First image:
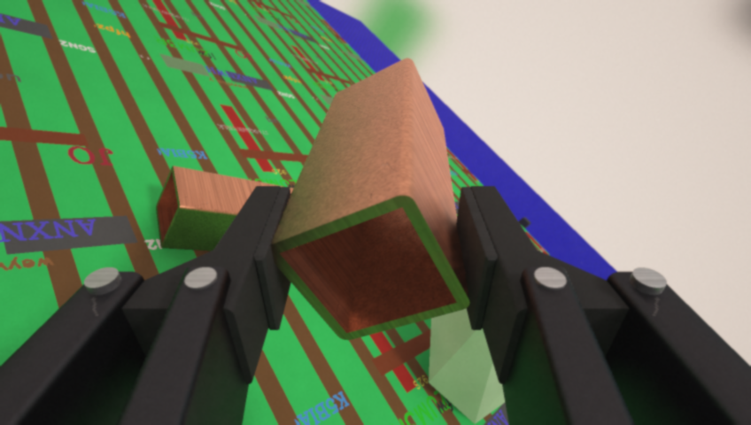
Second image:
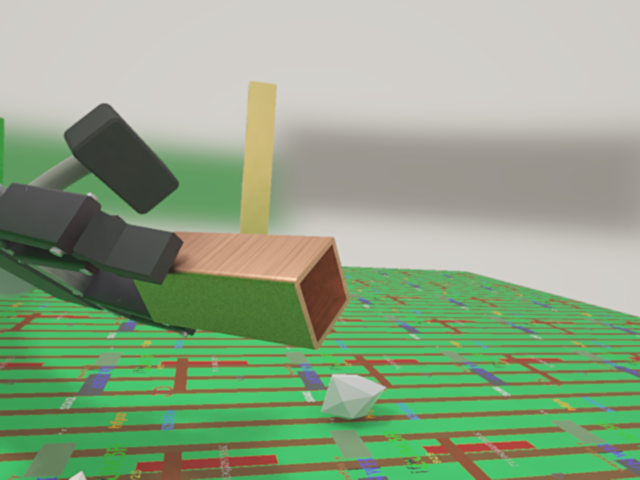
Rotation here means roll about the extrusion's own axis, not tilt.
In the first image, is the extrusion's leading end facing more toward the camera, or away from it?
away

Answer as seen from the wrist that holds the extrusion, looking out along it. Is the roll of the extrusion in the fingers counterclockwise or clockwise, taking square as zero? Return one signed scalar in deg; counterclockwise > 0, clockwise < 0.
27.5

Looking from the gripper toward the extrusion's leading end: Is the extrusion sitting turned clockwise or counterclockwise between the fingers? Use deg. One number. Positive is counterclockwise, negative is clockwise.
27.5
